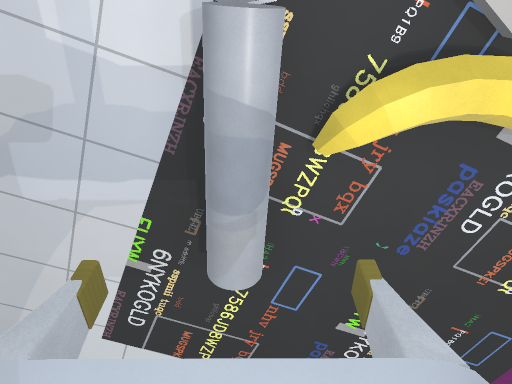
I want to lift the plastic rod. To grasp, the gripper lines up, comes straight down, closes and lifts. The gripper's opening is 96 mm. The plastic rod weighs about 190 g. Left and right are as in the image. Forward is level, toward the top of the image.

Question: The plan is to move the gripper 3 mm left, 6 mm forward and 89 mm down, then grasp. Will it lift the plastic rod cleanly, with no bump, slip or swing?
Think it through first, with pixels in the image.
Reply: Open fingertips: [151, 161] and [313, 161]
Their height above the table: 20 mm
Way in: clear.
The fingers overlap it by 20 mm from their tips.
Width at the pads: 40 mm
Once gripped, the pads press on it about 5° from head-on.
Weight: about 190 g
Center of mass: [238, 164], 3 mm horizontally from the middle of where it's gripped
The pads can hold that.
Answer: Yes

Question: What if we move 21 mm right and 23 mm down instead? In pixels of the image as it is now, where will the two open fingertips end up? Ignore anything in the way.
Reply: [170, 239] and [388, 238]

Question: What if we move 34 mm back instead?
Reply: [122, 334] and [342, 334]

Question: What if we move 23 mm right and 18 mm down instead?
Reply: [173, 245] and [396, 245]

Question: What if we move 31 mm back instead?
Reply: [120, 329] and [343, 328]
